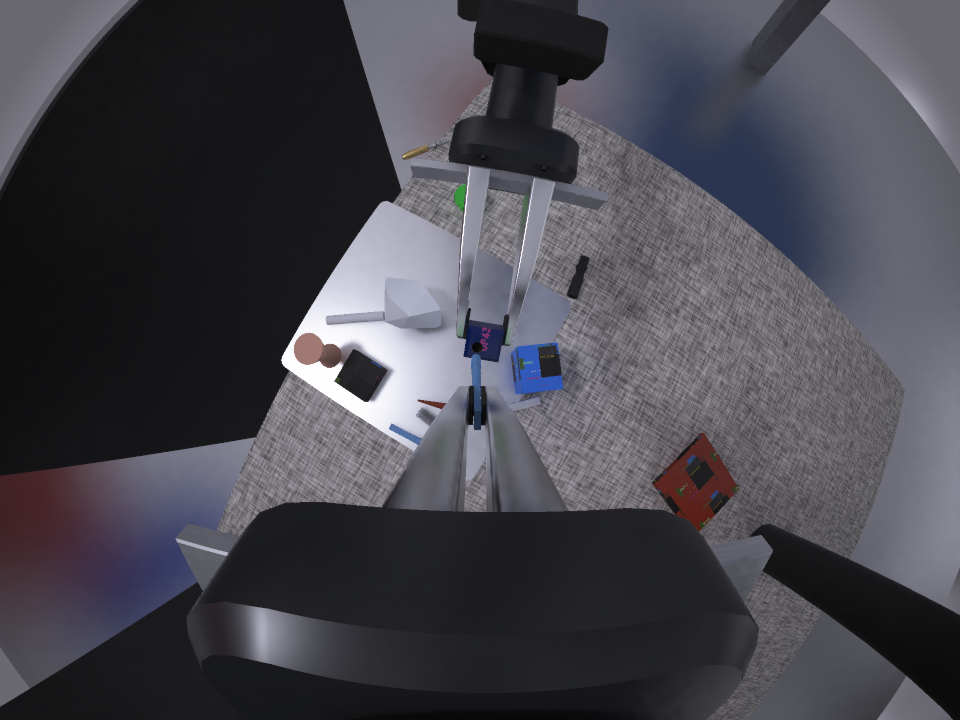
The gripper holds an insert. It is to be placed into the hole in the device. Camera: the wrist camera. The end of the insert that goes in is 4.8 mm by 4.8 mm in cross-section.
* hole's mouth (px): (477, 347)
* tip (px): (475, 358)
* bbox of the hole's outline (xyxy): [471, 342, 482, 352]
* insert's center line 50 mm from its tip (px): (476, 394)
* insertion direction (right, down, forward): [0.01, -0.32, 0.95]
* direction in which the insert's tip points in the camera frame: [-0.01, -0.31, 0.95]
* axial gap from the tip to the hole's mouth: 10.5 mm
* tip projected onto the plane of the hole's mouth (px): (476, 352)
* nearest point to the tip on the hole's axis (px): (476, 353)
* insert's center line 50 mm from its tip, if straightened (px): (474, 395)

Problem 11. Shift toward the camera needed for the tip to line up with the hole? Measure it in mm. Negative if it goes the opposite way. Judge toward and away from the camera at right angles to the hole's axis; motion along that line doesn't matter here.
3.0

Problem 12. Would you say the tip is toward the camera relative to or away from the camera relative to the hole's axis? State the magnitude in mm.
away, 3.0 mm

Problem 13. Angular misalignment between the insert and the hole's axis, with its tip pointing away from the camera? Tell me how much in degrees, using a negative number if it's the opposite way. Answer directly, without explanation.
1

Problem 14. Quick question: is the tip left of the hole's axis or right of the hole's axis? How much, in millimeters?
left, 0.5 mm
